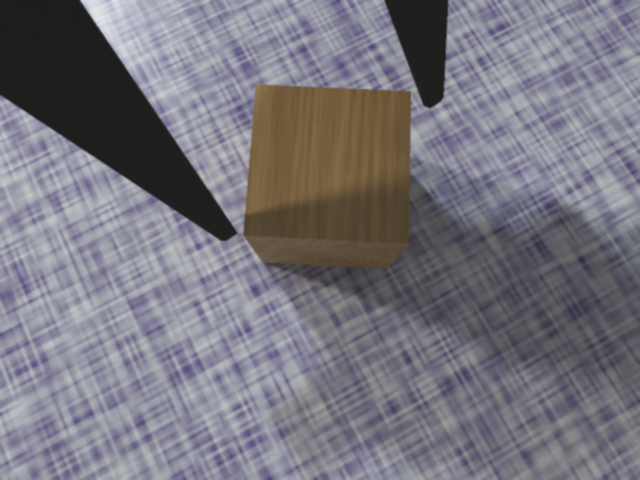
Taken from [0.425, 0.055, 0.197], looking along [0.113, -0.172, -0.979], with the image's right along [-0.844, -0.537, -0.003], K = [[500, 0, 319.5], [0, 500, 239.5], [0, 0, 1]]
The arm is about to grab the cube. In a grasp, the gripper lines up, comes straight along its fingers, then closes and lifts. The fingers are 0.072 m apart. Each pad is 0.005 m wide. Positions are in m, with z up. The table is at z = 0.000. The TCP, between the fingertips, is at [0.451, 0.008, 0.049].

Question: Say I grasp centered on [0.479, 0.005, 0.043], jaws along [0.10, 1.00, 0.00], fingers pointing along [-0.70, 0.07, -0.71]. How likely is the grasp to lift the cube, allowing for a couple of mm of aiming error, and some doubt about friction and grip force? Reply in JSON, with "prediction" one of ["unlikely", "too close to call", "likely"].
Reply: {"prediction": "unlikely"}
